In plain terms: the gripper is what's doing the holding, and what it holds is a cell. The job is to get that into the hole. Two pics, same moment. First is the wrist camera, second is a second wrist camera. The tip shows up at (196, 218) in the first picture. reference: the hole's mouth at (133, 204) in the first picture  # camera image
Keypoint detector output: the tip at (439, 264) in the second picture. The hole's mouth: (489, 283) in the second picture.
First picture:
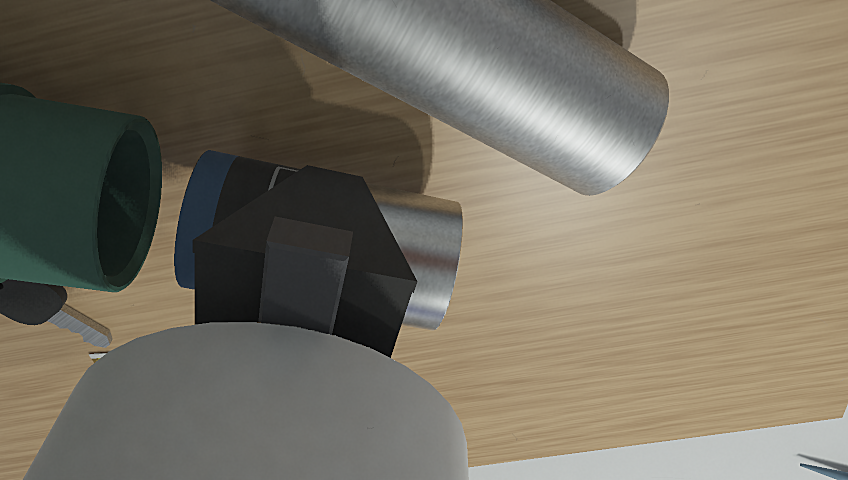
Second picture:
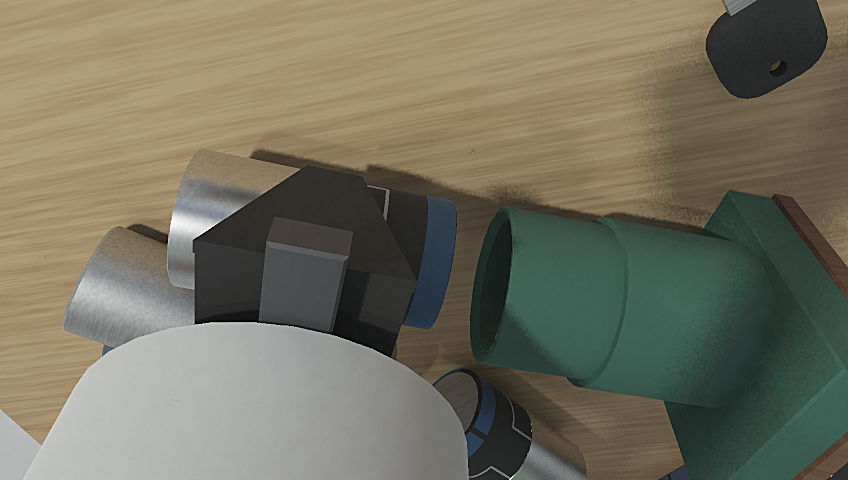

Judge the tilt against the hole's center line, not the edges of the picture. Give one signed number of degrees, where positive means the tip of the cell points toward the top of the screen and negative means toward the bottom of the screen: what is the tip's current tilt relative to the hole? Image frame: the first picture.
3
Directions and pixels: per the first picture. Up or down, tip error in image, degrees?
Up 3°
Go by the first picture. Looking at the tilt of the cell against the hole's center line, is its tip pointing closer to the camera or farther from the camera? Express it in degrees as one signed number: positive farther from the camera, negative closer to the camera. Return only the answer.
0
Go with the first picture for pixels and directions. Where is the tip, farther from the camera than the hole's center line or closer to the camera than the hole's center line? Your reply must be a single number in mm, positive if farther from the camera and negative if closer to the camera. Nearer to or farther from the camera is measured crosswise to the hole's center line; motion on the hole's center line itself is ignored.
2
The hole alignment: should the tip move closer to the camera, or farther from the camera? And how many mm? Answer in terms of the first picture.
2 mm closer
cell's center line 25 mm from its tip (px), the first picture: (302, 238)
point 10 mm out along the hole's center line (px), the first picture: (178, 211)
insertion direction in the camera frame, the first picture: [-0.98, -0.15, -0.15]
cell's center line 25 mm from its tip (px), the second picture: (341, 246)
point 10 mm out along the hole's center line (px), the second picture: (451, 277)
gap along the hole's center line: 14 mm
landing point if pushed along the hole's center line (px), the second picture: (491, 273)
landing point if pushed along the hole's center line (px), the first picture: (136, 209)
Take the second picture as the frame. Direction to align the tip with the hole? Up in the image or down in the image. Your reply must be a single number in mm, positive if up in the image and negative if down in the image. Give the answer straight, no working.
-3
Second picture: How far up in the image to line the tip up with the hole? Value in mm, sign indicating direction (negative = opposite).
-3
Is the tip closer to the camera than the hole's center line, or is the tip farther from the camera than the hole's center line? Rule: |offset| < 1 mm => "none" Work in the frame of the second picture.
none
